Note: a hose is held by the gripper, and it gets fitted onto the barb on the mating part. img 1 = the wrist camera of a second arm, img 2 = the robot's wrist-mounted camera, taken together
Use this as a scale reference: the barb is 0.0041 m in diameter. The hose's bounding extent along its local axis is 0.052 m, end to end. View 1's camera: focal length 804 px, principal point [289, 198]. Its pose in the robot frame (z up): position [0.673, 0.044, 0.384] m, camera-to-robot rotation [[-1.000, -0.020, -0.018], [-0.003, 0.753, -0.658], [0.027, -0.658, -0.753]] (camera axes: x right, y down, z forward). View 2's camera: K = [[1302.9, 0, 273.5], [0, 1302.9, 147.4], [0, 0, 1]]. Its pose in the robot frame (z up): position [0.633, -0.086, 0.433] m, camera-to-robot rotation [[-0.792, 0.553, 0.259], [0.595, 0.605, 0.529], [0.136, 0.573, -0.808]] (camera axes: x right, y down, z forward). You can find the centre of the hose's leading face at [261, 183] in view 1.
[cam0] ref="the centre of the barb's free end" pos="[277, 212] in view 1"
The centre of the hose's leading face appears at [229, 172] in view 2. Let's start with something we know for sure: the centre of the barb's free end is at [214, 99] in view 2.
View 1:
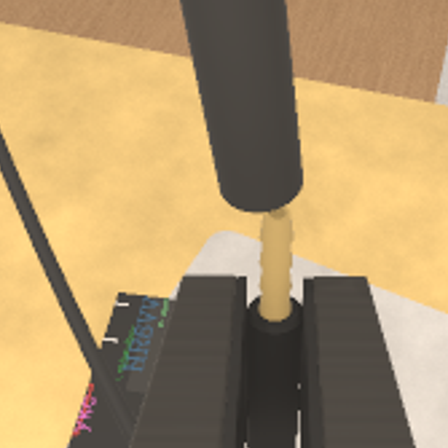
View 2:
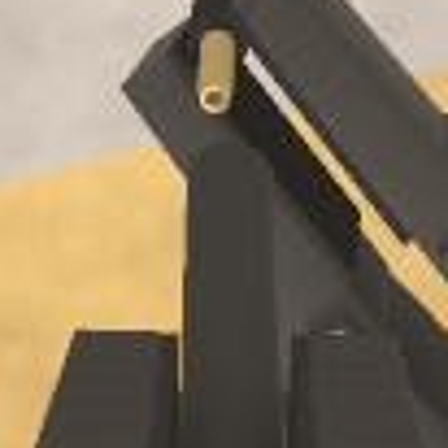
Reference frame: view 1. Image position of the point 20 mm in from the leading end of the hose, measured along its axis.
[237, 26]
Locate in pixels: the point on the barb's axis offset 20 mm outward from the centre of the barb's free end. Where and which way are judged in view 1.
[280, 59]
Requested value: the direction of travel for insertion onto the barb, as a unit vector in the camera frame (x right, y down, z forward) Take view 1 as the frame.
[-0.03, 0.80, 0.60]
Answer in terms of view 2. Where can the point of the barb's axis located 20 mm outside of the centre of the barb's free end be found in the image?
[208, 182]
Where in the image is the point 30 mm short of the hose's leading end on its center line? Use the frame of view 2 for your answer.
[230, 383]
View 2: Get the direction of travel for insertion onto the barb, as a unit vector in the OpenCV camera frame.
[-0.01, -0.44, 0.90]
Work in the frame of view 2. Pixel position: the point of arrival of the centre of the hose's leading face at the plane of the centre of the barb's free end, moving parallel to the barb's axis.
[230, 140]
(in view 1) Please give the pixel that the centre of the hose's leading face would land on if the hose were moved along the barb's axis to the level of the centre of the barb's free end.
[261, 240]
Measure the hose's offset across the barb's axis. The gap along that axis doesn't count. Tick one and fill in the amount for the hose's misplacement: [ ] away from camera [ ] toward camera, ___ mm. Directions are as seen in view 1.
Toward camera, 5.1 mm
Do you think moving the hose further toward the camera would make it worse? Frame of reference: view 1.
Yes
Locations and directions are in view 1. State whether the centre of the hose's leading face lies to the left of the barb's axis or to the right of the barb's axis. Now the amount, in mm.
left, 1.8 mm
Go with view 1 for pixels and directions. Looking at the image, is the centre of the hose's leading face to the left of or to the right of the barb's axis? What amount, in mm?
left, 1.8 mm
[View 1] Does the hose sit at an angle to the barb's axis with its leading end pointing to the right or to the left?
right
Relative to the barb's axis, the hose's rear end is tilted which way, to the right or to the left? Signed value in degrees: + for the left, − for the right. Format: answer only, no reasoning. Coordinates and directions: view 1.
6
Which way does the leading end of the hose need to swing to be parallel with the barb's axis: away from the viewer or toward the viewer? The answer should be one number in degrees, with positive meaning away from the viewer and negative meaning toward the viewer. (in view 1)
-10
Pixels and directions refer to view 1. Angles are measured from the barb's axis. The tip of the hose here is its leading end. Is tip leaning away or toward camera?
away
